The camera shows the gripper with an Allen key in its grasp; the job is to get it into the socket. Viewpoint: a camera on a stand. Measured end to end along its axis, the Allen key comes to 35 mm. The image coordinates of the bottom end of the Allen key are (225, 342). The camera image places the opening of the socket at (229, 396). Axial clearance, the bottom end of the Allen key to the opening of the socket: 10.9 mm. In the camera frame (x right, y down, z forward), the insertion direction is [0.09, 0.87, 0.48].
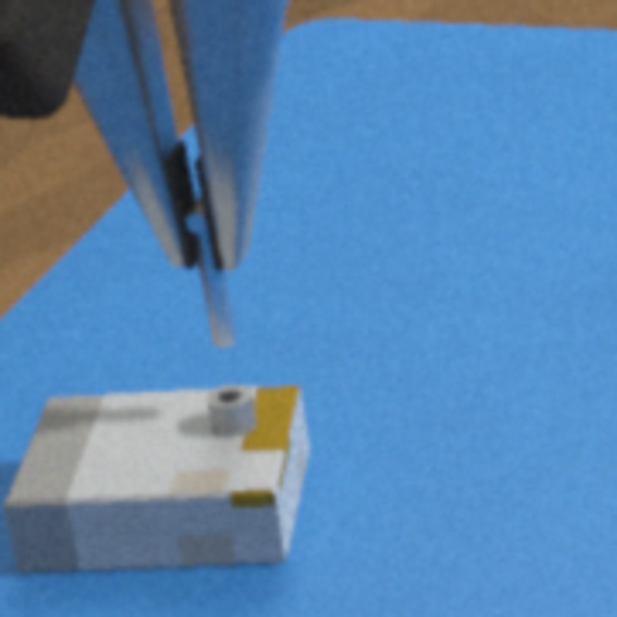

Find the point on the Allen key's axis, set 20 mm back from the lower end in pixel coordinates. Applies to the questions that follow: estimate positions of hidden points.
(211, 266)
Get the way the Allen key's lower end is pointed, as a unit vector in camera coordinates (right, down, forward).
[0.10, 0.81, 0.58]
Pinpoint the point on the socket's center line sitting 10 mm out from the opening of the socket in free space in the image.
(223, 356)
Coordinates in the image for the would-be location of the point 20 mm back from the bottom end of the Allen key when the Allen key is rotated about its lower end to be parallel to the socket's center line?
(212, 261)
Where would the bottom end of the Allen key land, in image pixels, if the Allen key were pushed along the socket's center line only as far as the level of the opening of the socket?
(232, 385)
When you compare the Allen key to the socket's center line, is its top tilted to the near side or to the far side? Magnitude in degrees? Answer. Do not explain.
6° to the near side
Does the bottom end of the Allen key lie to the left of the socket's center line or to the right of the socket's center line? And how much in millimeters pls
1.0 mm right
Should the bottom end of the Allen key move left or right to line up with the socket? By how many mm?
1.0 mm left
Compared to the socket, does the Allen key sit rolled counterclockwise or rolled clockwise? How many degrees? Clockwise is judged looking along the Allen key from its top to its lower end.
Unclear from this view: somewhere between 23° clockwise and 41° counterclockwise. A closer look or another angle would help.
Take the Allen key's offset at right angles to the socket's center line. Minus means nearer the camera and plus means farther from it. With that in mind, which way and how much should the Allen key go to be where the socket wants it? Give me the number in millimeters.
-4.3 mm
